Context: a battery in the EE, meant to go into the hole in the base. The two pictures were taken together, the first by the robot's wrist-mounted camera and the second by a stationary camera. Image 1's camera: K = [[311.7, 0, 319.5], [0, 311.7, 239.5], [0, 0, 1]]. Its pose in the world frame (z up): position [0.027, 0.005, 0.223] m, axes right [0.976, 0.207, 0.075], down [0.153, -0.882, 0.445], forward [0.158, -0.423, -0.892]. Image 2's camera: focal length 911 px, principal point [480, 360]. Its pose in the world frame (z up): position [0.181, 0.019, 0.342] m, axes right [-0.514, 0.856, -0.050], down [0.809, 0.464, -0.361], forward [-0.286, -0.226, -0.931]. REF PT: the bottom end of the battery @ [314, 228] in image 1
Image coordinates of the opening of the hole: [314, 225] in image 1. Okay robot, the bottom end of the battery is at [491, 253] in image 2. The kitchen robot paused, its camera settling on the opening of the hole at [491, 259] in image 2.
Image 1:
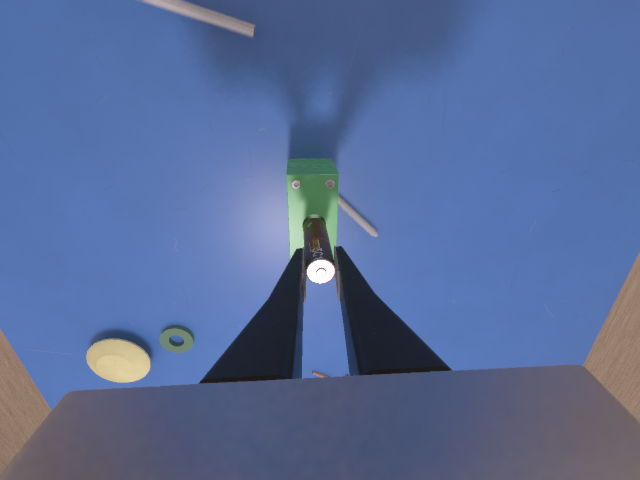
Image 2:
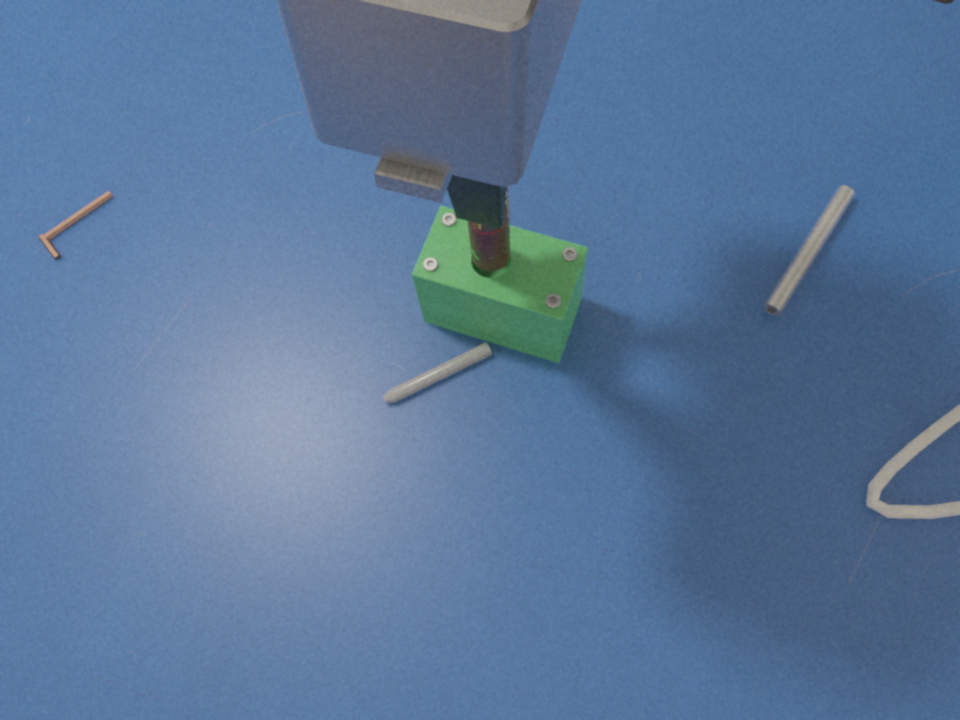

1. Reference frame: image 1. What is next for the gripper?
It's lined up and straight, so slide it straight in.
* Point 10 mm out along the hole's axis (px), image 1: [315, 232]
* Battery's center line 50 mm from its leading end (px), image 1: [321, 271]
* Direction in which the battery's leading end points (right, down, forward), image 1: [-0.07, -0.44, 0.89]
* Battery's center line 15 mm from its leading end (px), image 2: [489, 233]
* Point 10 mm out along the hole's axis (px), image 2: [490, 246]
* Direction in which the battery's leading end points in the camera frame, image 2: [0.05, 0.36, 0.93]
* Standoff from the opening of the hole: 4.8 mm
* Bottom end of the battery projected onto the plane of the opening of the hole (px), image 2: [491, 260]
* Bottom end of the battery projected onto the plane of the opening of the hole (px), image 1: [314, 225]
